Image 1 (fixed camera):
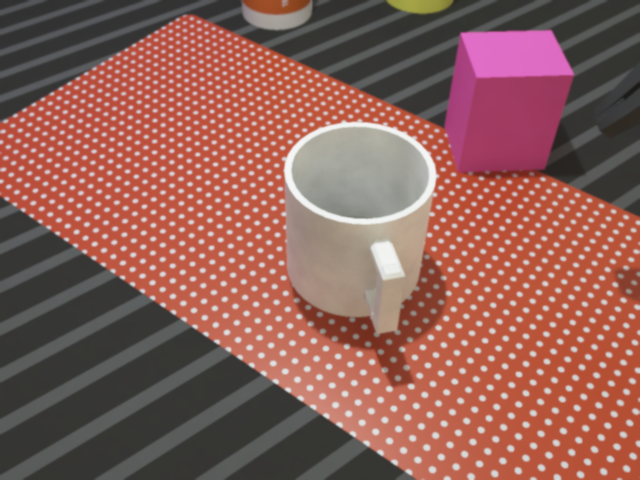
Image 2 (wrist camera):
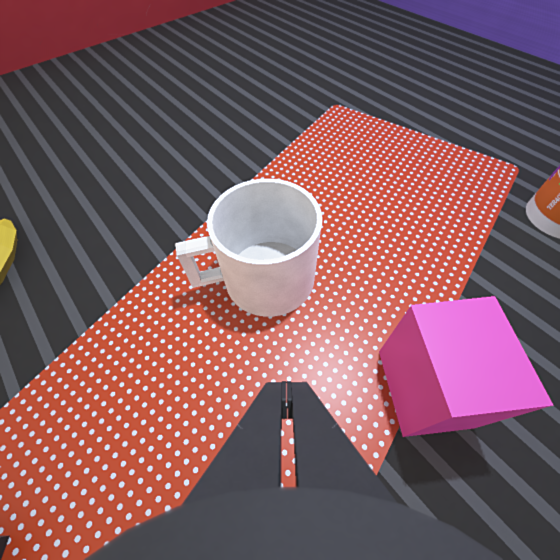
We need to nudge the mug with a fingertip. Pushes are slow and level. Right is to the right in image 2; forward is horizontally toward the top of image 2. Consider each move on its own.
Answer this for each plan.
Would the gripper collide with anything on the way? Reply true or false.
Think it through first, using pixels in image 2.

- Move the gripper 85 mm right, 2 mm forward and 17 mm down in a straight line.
Path of the gripper's tip: (286, 389) to (454, 392)
Height above the table: 107 mm to 90 mm
Nothing is in the way.
Answer: false

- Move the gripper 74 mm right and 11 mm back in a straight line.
Path of the gripper's tip: (286, 389) to (456, 413)
Height above the table: 107 mm to 107 mm
Nothing is in the way.
Answer: false

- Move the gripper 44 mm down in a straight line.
Path of the gripper's tip: (286, 389) to (287, 408)
Height above the table: 107 mm to 64 mm
Nothing is in the way.
Answer: false
